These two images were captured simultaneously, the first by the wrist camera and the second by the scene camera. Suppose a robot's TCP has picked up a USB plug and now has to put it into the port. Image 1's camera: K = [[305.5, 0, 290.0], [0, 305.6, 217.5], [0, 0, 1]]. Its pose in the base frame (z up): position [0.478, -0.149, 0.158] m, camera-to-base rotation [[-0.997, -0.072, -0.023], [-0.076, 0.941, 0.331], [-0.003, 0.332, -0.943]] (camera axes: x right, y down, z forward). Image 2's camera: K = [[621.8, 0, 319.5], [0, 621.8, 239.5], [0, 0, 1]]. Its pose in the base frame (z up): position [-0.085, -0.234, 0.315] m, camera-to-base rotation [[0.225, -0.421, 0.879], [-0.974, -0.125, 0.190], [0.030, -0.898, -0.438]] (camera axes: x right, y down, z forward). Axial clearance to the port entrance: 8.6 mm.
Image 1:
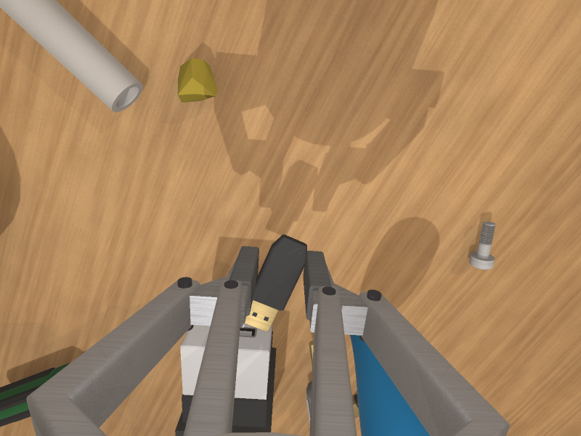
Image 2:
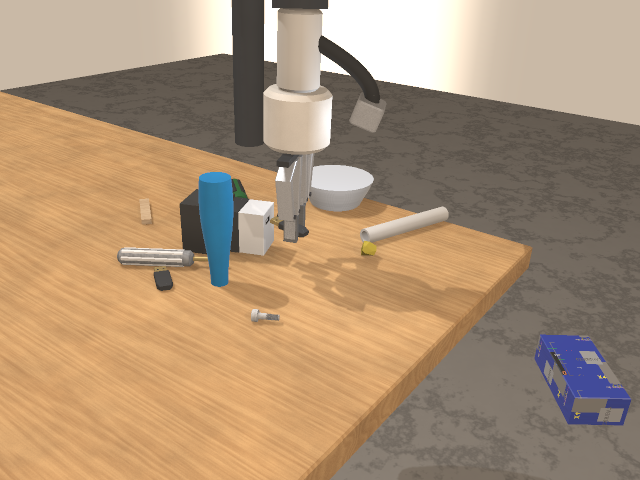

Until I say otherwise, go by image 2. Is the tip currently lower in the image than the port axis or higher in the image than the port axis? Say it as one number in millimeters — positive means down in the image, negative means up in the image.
-1.9
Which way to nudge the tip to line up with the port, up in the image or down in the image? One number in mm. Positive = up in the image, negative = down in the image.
-1.9
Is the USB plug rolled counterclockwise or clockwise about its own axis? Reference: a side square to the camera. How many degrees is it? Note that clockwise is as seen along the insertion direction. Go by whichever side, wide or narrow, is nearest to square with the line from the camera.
Can't tell exactly from this view: probably between 2° counterclockwise and 43° counterclockwise. I'd look again from closer, or from another side.
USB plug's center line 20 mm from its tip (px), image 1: [274, 285]
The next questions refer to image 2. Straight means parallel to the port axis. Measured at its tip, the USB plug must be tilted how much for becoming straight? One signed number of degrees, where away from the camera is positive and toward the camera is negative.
-15°
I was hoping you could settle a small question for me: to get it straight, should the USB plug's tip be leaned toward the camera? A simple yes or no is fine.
Yes
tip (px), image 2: [273, 219]
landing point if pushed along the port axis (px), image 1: [255, 340]
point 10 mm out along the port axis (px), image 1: [241, 313]
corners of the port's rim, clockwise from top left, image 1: [228, 327], [255, 328], [254, 336], [226, 334]
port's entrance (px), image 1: [241, 331]
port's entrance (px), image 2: [267, 220]
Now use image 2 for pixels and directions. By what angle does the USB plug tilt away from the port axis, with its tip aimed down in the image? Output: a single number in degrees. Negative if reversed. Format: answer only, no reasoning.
-16
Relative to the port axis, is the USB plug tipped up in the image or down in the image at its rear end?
down
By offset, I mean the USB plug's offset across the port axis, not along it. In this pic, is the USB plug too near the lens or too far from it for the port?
Too near
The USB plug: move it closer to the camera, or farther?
Farther
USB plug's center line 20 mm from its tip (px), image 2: [288, 226]
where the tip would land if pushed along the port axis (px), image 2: [265, 218]
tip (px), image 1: [255, 324]
